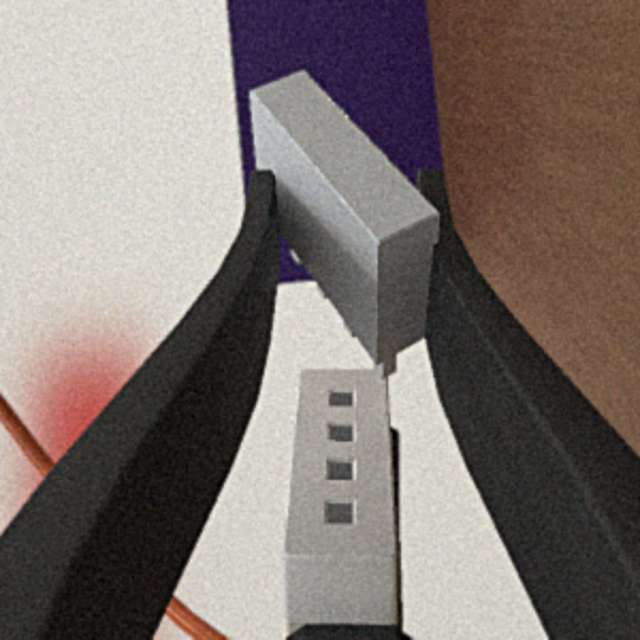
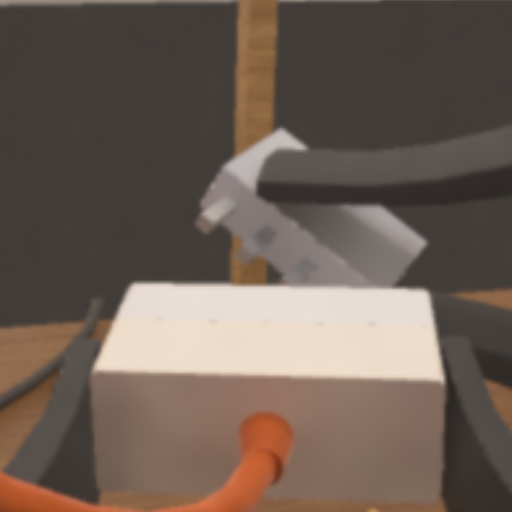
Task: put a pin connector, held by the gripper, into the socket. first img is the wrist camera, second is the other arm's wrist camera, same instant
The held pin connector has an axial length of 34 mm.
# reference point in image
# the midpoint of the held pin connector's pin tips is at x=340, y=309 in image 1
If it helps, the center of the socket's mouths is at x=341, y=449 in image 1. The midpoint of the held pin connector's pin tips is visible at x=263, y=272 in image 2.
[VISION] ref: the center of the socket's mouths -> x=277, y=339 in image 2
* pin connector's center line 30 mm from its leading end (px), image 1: x=337, y=167
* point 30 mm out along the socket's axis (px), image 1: x=339, y=275
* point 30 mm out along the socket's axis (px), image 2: x=288, y=253
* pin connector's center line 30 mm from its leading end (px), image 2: x=332, y=209
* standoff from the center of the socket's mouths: 22 mm
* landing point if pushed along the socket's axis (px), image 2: x=252, y=338
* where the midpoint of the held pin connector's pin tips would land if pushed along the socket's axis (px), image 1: x=341, y=433

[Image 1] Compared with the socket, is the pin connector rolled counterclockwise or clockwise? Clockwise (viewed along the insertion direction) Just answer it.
counterclockwise

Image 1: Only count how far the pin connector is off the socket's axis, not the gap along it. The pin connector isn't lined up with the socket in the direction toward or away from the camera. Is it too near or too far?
Too far

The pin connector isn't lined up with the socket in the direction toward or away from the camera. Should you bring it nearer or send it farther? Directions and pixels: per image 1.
Nearer

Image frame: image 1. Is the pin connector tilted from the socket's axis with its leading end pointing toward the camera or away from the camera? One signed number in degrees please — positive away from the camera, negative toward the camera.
20

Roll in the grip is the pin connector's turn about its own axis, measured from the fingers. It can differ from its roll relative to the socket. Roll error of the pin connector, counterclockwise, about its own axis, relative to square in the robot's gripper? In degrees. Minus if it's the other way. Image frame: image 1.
32

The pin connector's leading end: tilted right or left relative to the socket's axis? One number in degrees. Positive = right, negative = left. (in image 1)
1
